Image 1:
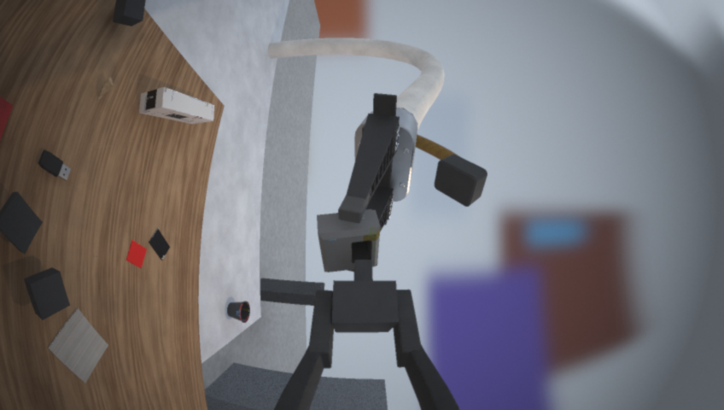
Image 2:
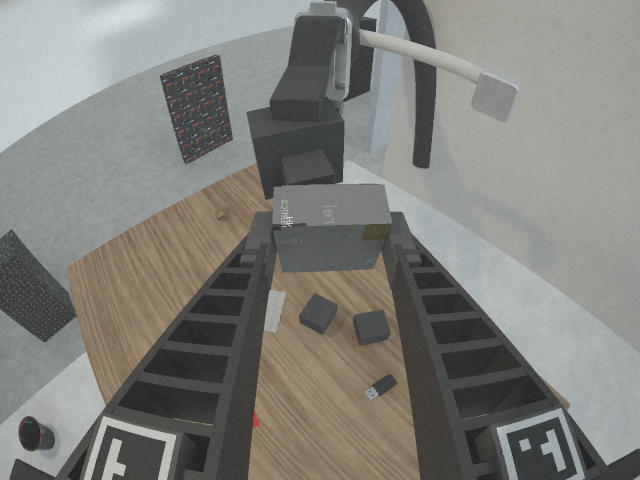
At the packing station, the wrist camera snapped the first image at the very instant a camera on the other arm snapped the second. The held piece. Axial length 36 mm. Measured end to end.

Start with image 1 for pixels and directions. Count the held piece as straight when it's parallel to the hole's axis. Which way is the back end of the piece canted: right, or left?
It's canted left.
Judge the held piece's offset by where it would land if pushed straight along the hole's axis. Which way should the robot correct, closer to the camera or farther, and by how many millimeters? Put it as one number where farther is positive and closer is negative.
-5.9 mm
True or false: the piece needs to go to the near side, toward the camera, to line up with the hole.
True
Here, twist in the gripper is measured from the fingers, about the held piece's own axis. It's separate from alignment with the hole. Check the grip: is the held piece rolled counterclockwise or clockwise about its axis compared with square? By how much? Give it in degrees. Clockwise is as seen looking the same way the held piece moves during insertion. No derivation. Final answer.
1° clockwise
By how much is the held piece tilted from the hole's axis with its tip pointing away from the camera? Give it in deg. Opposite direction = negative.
-13
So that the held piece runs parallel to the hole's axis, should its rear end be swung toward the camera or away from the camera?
toward
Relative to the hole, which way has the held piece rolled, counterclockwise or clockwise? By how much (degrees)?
1° clockwise
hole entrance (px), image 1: (361,252)
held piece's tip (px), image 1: (362,265)
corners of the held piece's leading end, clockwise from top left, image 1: (355,259), (371,259), (369,270), (354,270)
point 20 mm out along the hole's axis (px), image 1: (367,281)
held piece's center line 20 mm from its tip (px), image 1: (363,298)
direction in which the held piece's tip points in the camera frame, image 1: [0.00, -0.81, 0.59]
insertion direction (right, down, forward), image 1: [-0.14, -0.64, 0.76]
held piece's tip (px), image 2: (313,188)
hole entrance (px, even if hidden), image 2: (330,199)
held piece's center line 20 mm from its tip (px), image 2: (299,155)
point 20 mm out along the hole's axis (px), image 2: (327,157)
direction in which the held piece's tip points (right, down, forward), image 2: [0.29, 0.75, -0.60]
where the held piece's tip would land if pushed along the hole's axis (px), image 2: (313,199)
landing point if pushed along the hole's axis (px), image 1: (361,258)
